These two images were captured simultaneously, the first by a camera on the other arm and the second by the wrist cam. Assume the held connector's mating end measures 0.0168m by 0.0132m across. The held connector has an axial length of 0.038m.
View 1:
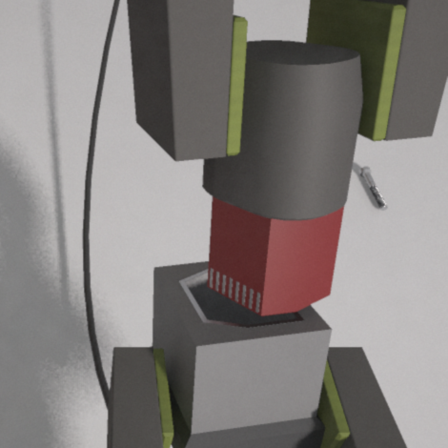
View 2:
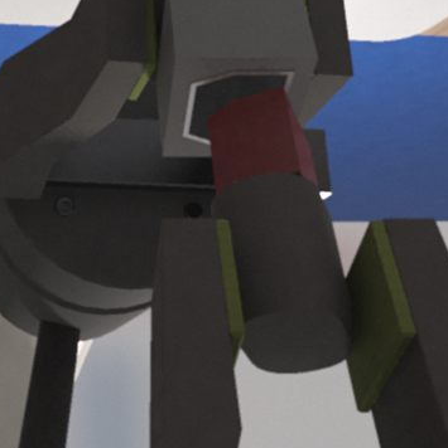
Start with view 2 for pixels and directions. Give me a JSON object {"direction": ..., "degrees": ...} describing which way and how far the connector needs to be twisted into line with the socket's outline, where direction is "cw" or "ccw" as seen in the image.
{"direction": "cw", "degrees": 25}
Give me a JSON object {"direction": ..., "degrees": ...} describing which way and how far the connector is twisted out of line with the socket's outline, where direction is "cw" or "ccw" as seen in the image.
{"direction": "ccw", "degrees": 25}
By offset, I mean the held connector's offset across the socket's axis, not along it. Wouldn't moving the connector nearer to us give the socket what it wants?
Yes
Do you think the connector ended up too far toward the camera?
No
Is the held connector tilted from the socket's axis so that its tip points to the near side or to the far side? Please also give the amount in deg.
far side, 1 degree
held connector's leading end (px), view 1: (261, 288)
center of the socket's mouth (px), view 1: (235, 295)
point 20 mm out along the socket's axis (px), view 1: (245, 185)
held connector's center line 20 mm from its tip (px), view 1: (272, 174)
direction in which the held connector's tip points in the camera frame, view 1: [0.05, 0.88, 0.48]
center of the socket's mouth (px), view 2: (234, 110)
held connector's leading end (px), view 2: (256, 127)
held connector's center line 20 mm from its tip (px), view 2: (274, 231)
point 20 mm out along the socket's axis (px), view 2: (250, 214)
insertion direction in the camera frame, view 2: [0.00, -0.77, 0.64]
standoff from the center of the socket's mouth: 2 mm
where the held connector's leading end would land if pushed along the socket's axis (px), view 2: (255, 118)
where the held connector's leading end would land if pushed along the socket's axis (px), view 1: (260, 299)
